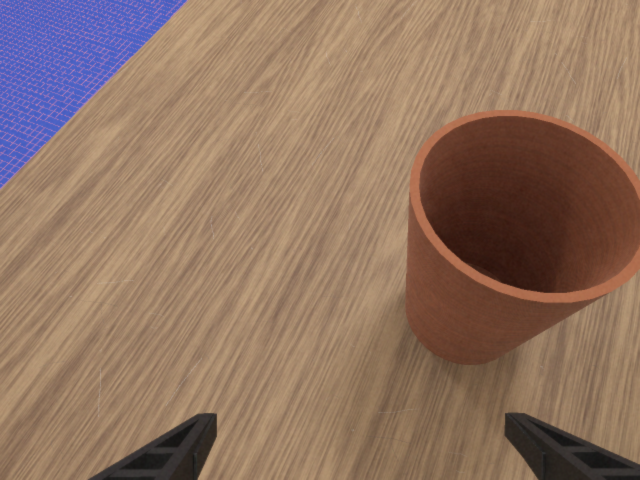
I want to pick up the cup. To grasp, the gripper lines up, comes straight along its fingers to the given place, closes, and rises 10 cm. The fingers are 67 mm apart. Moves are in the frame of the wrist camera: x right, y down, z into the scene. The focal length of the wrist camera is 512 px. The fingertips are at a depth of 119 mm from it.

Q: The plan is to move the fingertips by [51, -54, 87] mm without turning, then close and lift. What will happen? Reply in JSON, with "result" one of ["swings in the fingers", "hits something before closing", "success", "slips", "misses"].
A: {"result": "success"}
